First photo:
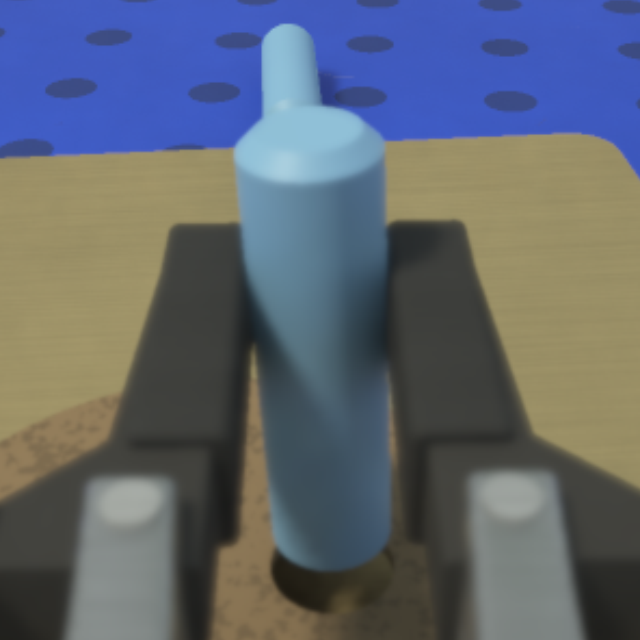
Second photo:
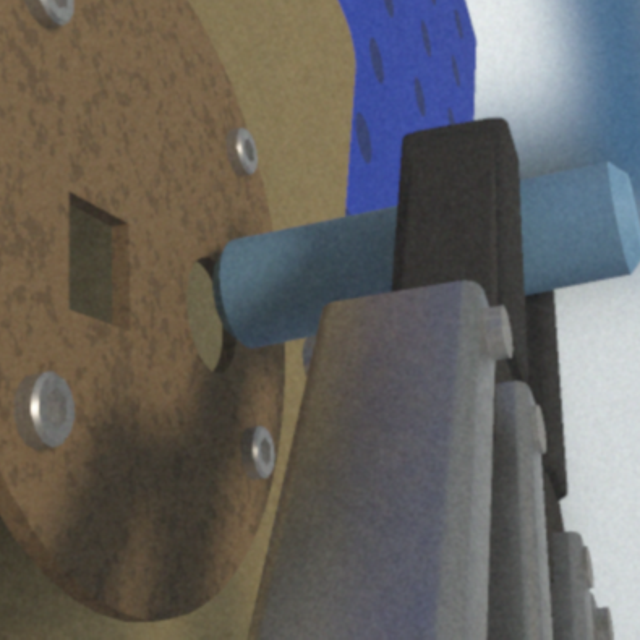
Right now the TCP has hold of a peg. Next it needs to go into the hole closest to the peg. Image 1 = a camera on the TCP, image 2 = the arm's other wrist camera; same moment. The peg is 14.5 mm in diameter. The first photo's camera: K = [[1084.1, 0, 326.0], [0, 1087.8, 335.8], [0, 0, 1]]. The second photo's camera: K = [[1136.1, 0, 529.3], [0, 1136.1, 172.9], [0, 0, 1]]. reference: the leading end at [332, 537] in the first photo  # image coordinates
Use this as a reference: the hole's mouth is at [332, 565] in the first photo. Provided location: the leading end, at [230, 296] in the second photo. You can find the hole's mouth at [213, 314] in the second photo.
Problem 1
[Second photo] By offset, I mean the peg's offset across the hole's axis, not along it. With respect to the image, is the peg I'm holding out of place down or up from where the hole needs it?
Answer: up
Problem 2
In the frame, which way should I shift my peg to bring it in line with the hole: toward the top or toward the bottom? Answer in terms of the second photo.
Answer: bottom
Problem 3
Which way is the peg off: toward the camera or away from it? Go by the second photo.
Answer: Away from the camera, 1.9 mm.
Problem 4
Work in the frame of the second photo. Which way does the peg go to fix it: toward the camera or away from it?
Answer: Toward the camera, 1.9 mm.
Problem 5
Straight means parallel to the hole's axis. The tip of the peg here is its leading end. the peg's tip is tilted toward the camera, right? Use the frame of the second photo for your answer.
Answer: no
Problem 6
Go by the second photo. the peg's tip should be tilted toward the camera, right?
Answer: yes
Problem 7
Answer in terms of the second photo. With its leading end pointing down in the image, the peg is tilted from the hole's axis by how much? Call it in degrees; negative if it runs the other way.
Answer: +1
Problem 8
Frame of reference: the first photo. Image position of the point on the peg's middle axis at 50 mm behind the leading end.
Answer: [310, 171]
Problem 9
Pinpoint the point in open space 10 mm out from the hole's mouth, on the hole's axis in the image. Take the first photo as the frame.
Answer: [331, 505]
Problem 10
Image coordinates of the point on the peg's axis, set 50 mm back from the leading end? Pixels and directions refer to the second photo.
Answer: [600, 221]
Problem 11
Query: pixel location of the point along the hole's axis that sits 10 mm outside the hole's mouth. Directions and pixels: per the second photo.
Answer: [286, 301]
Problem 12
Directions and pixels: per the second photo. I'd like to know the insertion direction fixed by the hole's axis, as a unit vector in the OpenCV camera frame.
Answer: [-0.98, 0.18, 0.11]
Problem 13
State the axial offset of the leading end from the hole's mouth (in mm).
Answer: 1.9 mm
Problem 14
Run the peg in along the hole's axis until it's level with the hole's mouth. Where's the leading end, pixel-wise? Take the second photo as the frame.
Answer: [216, 298]
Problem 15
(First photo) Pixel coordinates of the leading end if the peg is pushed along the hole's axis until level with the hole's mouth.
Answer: [332, 548]
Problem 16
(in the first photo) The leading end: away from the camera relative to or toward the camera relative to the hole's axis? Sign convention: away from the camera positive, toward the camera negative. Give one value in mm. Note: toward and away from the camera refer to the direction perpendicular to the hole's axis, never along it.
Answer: +2.7
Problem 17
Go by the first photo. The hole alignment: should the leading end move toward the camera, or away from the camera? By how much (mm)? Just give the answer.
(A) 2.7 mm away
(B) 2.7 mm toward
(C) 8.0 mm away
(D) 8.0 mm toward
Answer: B
